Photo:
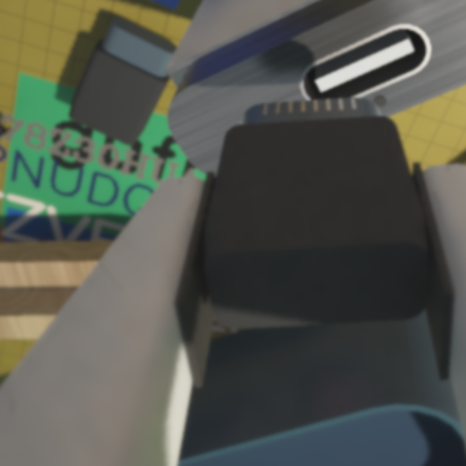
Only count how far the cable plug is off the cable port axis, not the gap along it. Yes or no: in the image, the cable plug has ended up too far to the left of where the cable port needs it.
Yes
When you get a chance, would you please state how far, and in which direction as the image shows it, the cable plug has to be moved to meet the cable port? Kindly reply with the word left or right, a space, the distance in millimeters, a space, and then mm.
right 9.1 mm
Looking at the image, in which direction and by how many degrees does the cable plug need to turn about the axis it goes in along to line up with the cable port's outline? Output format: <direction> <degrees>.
counterclockwise 23
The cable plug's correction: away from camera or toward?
Toward the camera.
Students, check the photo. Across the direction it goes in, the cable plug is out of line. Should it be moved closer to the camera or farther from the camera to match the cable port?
Closer
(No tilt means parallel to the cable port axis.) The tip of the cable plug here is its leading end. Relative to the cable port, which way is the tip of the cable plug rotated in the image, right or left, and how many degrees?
Left, 2 degrees
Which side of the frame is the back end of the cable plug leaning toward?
Right
